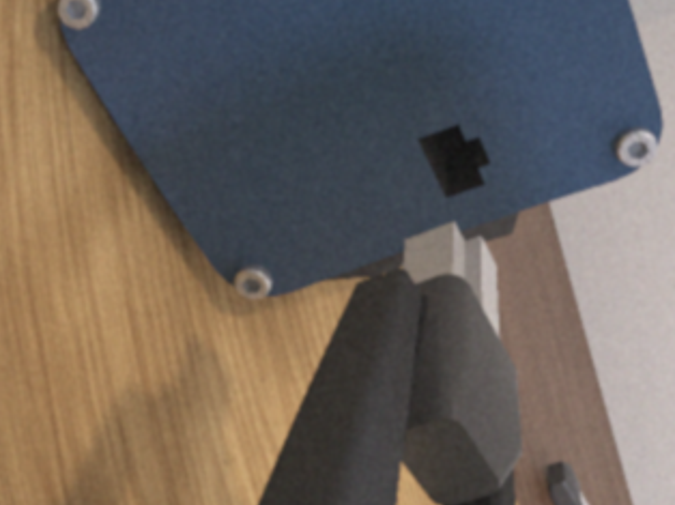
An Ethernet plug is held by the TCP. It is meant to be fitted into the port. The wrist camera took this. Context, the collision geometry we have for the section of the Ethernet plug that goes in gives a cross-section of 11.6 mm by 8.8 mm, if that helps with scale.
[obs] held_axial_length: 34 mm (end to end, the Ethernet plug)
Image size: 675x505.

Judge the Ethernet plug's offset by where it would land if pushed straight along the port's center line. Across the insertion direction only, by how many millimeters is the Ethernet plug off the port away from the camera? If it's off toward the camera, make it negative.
-3.5 mm

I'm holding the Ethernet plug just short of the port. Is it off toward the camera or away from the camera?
It's off toward the camera.

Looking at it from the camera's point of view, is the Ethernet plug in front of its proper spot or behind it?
front
